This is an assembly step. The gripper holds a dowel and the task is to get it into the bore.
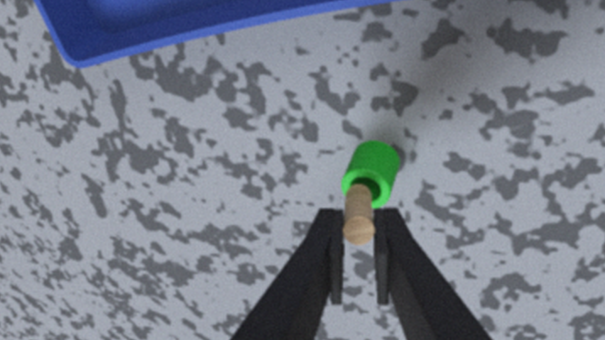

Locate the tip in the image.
[358, 196]

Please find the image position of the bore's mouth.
[365, 190]

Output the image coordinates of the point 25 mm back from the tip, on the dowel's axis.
[358, 224]

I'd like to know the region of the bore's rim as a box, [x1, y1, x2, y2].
[350, 177, 380, 202]

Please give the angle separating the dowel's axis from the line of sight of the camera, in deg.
17°

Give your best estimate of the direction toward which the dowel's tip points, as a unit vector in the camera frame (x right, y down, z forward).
[0.00, -0.33, 0.94]

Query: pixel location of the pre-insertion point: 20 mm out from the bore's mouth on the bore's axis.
[348, 235]

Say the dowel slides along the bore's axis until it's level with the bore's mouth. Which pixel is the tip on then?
[360, 190]

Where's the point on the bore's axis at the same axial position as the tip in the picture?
[362, 196]

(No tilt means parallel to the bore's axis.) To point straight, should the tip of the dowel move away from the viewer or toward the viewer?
toward

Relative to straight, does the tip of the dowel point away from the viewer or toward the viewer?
away

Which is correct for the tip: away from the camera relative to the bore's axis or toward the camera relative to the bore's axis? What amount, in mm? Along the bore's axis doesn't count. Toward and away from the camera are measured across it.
Away, 0.7 mm

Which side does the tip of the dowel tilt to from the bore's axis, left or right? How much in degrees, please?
Left, 6°
